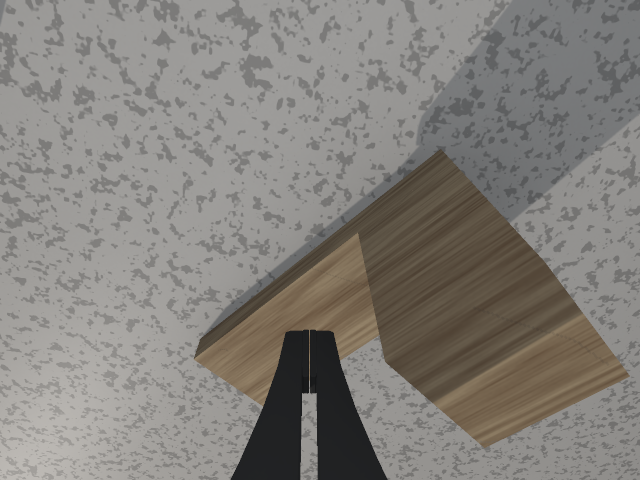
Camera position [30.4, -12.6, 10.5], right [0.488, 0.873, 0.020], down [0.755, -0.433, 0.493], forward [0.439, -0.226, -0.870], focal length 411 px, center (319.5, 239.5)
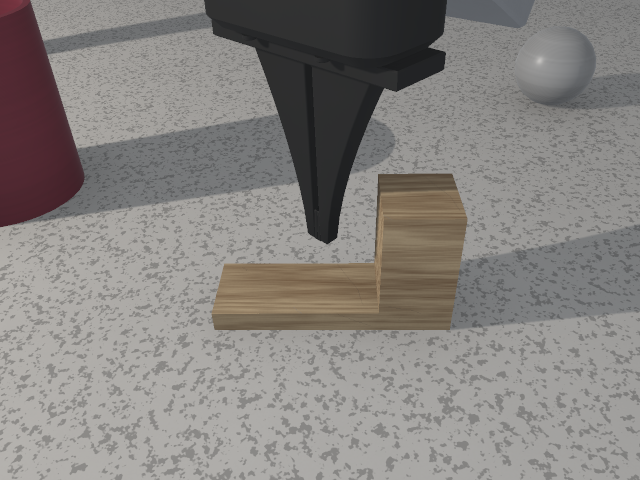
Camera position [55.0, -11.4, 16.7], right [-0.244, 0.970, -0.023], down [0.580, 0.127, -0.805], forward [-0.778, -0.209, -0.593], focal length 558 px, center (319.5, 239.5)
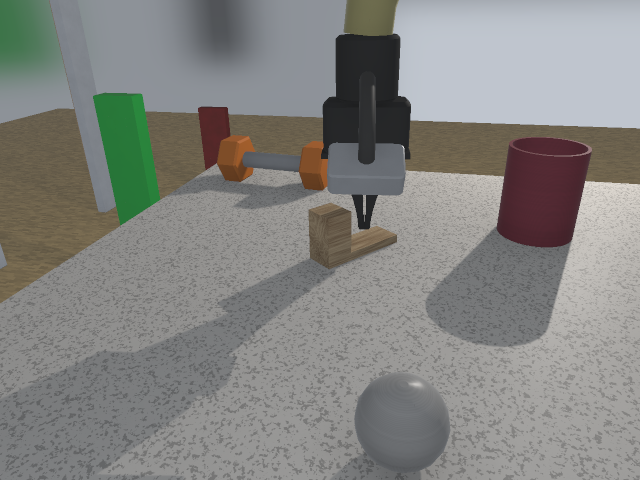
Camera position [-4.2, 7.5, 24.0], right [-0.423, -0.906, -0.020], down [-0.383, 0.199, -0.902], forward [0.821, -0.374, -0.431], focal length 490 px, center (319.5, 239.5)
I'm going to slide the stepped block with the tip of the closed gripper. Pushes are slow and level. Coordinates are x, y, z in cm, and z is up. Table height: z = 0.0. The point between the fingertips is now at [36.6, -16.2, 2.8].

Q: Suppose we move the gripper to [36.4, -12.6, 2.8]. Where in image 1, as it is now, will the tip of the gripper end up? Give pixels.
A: [446, 271]

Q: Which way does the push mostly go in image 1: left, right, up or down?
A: right

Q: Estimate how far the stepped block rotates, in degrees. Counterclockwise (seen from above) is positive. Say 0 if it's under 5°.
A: -8

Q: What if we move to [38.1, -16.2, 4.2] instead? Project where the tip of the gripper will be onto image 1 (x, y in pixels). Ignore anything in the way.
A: [342, 421]

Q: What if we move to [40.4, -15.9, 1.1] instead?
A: [375, 372]
